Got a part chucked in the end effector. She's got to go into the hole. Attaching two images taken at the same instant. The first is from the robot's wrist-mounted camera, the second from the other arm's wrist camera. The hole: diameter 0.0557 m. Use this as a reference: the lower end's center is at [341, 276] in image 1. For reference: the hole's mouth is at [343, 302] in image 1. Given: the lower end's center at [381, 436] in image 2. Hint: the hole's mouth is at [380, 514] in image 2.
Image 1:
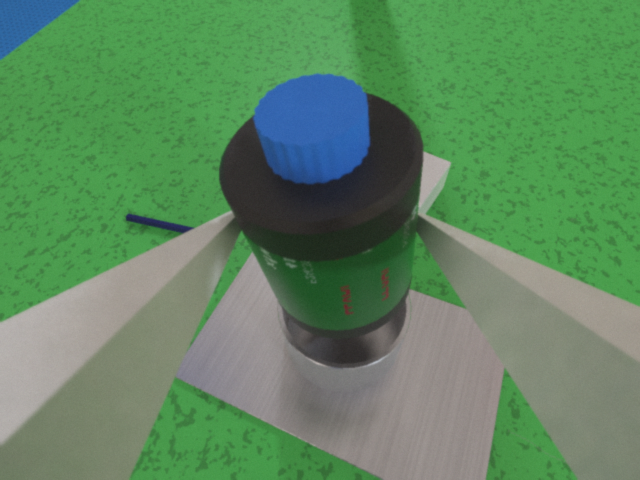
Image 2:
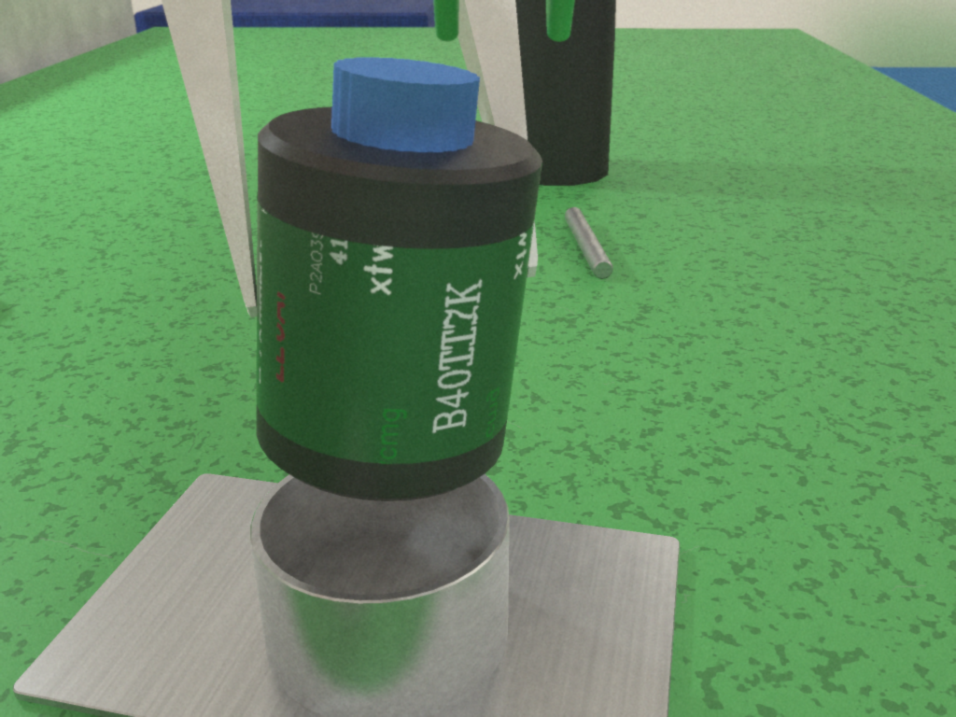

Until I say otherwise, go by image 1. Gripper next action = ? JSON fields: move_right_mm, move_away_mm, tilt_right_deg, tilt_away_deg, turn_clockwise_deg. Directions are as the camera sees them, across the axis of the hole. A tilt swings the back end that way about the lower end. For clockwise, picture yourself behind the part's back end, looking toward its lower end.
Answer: {"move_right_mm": 1.2, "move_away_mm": -0.7, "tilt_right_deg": 6, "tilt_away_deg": 0, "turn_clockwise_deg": 0}
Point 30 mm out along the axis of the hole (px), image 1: [345, 266]
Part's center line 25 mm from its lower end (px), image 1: [335, 240]
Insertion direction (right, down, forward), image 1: [0.03, 0.58, 0.82]
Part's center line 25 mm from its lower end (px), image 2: [388, 334]
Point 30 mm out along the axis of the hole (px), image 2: [373, 402]
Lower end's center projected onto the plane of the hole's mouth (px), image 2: [386, 515]
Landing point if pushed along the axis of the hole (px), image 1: [341, 300]
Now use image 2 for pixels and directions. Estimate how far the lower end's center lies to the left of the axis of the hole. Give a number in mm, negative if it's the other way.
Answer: -1
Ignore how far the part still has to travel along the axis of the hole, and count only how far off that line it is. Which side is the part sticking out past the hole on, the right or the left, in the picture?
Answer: right
